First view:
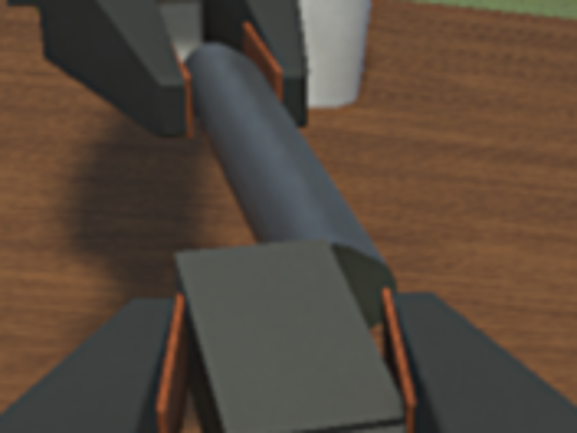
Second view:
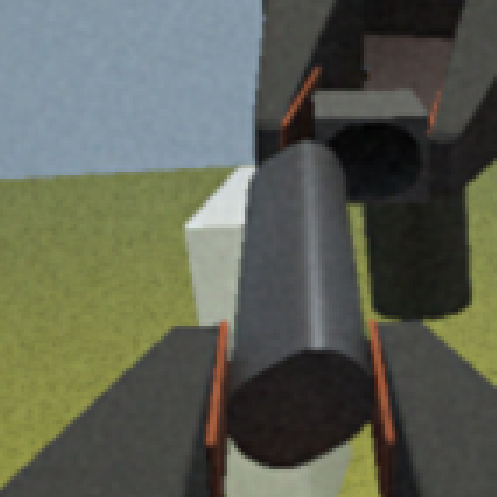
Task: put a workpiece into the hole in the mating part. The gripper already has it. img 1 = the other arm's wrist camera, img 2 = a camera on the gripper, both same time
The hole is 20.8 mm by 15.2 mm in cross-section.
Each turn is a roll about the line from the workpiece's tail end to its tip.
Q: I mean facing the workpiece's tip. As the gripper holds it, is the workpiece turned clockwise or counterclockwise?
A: Clockwise
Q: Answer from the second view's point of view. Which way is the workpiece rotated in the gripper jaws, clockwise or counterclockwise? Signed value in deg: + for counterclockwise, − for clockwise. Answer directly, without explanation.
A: 30.7
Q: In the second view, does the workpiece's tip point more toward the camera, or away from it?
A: Away
